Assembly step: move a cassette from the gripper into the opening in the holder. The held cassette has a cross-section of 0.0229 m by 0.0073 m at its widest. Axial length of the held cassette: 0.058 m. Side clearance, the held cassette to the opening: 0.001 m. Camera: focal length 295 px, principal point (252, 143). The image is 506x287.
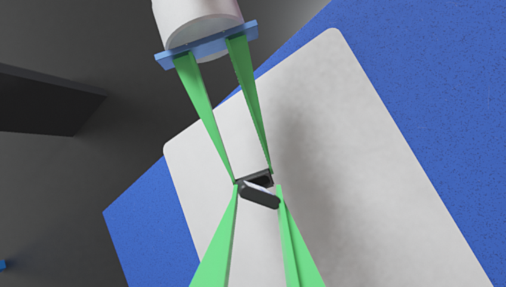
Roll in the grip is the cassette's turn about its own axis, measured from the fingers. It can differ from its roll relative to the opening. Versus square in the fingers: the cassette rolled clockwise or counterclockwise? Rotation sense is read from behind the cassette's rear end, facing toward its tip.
Clockwise
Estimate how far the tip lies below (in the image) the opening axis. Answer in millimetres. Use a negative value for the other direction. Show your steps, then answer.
Tip at (251, 188), opening at (254, 184)
Gap along the axis ≈ 16.6 mm
Pushed straight in, it lands at (251, 185)
Its miss has a component of 1.2 px down in the image
Scale that way ≈ 1.3 px/mm
Offset = 1.2 / 1.3 = 0.9 mm
Final answer: +0.9
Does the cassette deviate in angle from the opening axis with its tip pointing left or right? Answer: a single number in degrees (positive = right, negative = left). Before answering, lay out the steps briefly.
Tip at (251, 188)
50 mm back along its center line: (258, 196)
If it were straight, that would be at (249, 199)
The difference has a component of 9.1 px right
At about 1.82 px/mm, that's 9.1 / 1.82 = 5.0 mm
Its rear end leans asin(5.0 / 50) = 6° that way, so its tip points left
Final answer: -6
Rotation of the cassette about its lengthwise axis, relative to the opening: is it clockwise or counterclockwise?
Clockwise
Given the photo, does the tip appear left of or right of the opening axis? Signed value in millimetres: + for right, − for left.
-2.3
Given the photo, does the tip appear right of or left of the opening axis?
Left
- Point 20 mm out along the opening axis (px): (254, 187)
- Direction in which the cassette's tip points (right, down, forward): [-0.09, 0.07, 0.99]
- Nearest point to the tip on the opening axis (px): (254, 187)
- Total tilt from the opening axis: 6°
